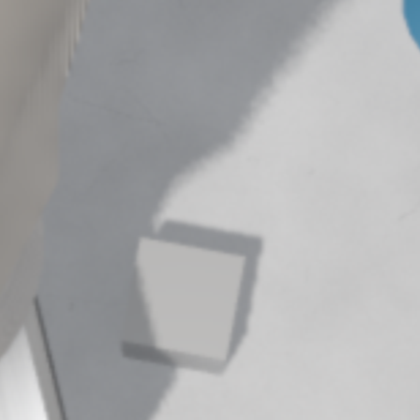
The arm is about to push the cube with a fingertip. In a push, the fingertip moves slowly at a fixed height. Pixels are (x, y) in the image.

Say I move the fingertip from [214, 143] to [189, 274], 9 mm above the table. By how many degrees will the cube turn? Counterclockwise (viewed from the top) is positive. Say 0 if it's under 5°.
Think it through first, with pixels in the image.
In the image, it goes mostly down.
The center of mass is at [182, 308].
The push's line passes through the center of mass.
Pushing down, through the center of mass, slides it with almost no turn.
Answer: 0
